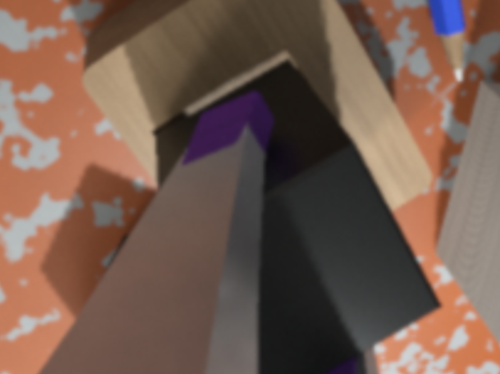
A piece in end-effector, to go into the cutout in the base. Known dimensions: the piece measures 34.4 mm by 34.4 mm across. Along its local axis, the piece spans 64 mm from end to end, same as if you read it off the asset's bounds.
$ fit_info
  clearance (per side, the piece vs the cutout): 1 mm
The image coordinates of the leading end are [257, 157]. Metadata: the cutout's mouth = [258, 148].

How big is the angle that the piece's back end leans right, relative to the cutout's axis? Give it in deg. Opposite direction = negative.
0
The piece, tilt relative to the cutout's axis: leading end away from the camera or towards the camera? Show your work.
Leading end at [257, 157]
50 mm back along its center line: [294, 248]
If it were straight, that would be at [307, 272]
The difference has a component of 26.0 px towards the camera
At about 4.67 px/mm, that's 26.0 / 4.67 = 5.6 mm
Its back end leans asin(5.6 / 50) = 6° that way, so its leading end points away from the camera
Final answer: away
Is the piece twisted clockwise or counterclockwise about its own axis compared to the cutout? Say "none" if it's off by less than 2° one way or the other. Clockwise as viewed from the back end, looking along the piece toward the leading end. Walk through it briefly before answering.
Across its leading end, its midline runs from [197, 192] to [319, 122]
Matched to the cutout, that would run from [198, 195] to [317, 119]
So it's rolled about 3° clockwise
Final answer: clockwise
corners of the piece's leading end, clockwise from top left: [160, 135], [286, 62], [350, 178], [232, 246]
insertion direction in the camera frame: [-0.29, -0.48, 0.83]
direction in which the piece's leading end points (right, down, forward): [-0.25, -0.39, 0.88]
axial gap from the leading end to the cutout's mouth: 4.1 mm
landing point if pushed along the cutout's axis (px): [254, 149]
